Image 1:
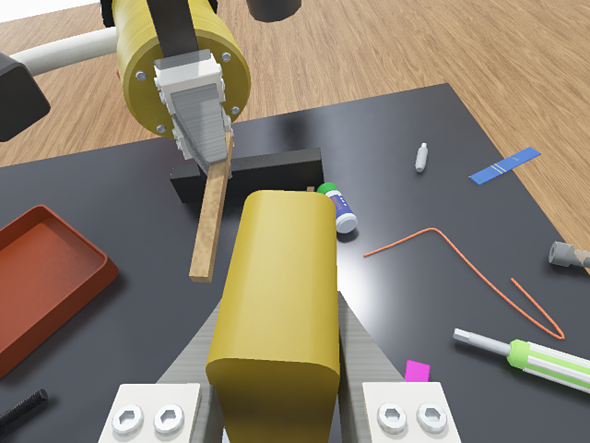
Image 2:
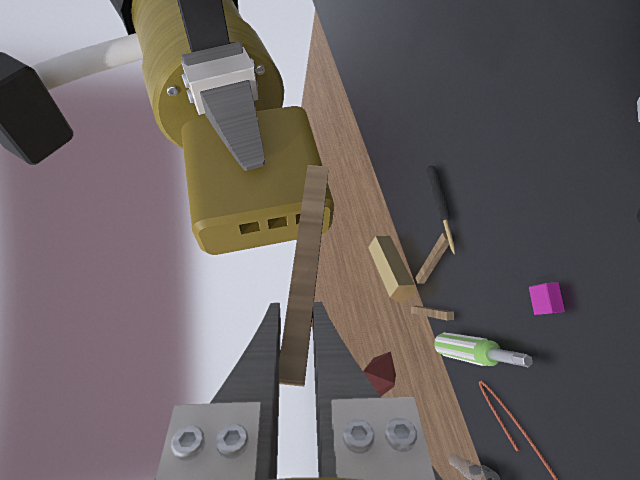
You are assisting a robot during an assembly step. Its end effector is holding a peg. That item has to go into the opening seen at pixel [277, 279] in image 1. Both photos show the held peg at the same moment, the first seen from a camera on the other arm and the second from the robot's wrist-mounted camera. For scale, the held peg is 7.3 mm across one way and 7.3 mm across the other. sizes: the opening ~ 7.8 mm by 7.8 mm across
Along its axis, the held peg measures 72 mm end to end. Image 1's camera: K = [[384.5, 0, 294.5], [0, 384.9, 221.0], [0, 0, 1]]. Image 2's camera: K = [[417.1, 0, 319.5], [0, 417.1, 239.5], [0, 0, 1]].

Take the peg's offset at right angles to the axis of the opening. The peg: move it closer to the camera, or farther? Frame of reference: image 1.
Closer
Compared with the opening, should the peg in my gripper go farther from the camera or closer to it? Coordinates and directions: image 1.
It should go closer to the camera.
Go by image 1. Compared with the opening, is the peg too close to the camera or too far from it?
Too far
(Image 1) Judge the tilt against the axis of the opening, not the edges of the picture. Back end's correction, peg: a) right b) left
a
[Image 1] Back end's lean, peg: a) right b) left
b
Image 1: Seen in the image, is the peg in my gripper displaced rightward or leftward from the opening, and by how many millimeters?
Leftward, 29.4 mm
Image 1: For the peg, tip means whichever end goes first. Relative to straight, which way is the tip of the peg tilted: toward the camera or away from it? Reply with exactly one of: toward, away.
away
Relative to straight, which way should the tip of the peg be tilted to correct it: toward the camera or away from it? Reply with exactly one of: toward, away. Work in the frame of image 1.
toward
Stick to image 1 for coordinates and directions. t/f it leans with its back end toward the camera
true
